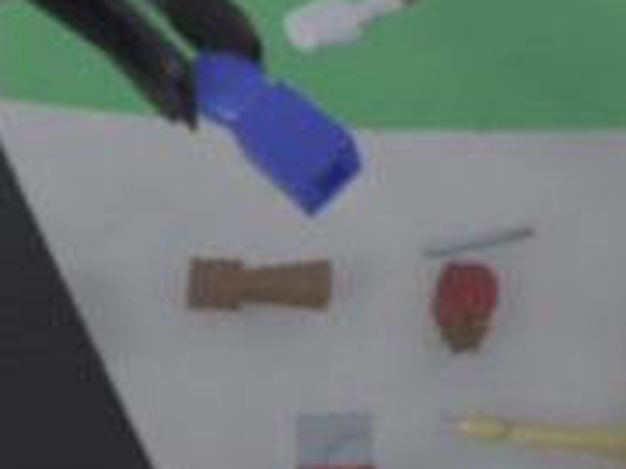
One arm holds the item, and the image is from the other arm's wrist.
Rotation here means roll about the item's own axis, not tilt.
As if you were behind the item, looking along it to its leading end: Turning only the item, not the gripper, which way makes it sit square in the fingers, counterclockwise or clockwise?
Counterclockwise
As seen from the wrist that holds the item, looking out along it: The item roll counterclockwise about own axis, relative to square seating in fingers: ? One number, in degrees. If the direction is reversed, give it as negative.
-19.0
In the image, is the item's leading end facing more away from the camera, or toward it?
Toward
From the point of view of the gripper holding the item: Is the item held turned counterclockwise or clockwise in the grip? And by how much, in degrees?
Clockwise, 19.0 degrees
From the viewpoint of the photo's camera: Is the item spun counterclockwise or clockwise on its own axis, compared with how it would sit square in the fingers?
Counterclockwise
